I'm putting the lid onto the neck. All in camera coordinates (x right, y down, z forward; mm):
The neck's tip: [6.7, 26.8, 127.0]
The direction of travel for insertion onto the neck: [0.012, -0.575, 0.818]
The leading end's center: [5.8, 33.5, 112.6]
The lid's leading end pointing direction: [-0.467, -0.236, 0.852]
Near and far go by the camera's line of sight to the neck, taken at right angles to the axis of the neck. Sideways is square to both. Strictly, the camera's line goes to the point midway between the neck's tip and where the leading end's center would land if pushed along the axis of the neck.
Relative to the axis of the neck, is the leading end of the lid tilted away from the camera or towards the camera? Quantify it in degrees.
Away, 18°
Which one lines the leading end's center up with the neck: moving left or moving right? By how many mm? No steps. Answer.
Right, 0.5 mm
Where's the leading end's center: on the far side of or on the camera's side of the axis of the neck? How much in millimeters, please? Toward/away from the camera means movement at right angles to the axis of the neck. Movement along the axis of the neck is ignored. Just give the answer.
Camera's side, 2.8 mm
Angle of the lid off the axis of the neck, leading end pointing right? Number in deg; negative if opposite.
-30
